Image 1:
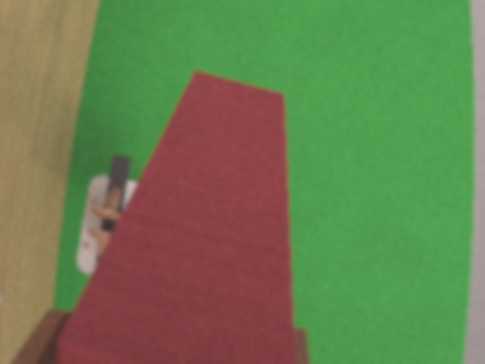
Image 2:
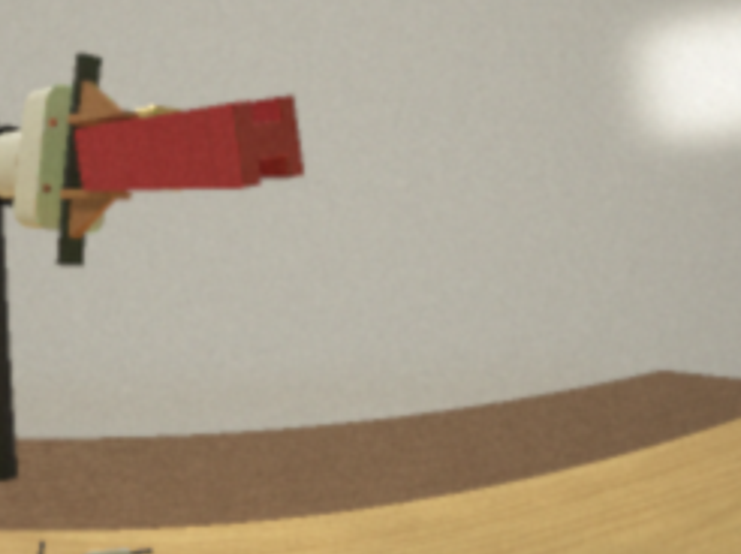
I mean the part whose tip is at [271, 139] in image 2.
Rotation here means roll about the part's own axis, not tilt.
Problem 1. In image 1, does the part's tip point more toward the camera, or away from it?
Away

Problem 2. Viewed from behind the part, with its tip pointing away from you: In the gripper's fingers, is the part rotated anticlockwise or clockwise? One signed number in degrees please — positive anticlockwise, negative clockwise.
-15
